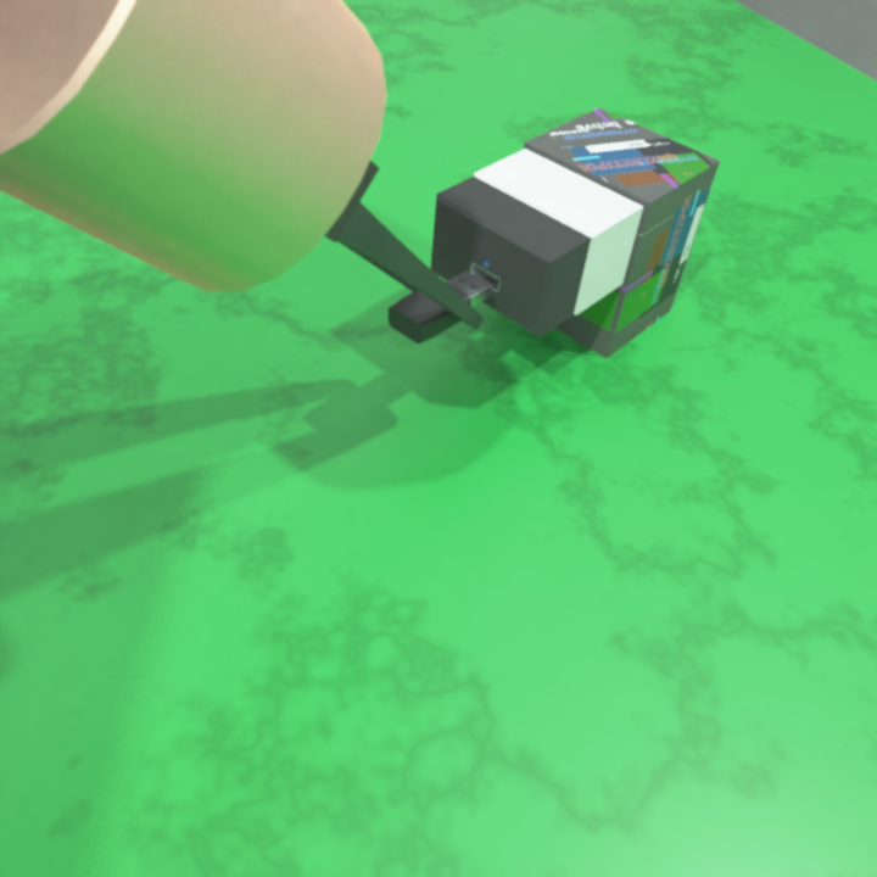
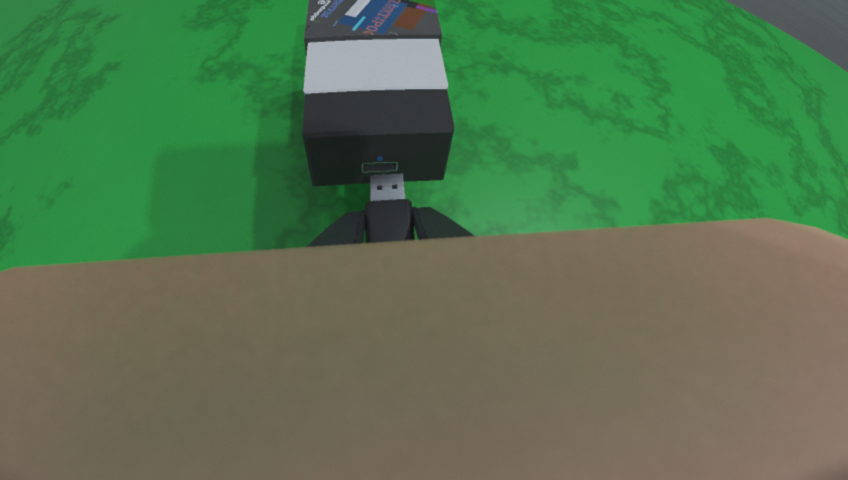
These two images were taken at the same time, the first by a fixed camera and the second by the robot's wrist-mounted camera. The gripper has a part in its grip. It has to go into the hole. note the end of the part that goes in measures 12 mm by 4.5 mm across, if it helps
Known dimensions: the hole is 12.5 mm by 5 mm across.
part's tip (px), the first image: [478, 283]
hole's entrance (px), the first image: [485, 277]
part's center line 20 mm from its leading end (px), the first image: [437, 306]
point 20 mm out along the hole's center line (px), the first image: [445, 300]
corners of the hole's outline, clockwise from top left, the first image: [472, 263], [499, 279], [497, 291], [470, 275]
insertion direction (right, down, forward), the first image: [0.68, -0.48, 0.55]
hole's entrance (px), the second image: [379, 167]
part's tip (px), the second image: [386, 177]
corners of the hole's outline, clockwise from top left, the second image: [362, 163], [396, 162], [396, 170], [362, 171]
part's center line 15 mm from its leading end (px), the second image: [388, 213]
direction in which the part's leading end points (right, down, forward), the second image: [-0.09, -0.89, 0.45]
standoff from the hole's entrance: 6.1 mm
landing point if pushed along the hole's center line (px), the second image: [385, 164]
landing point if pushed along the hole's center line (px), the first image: [490, 276]

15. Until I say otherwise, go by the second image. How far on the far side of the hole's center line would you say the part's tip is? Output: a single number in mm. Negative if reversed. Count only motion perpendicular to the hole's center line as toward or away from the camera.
-1.4

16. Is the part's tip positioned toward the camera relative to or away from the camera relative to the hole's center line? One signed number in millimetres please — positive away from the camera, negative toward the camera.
-1.4

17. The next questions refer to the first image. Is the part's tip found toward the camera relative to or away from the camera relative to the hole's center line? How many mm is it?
2.5 mm toward

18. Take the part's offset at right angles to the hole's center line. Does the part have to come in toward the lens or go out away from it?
out
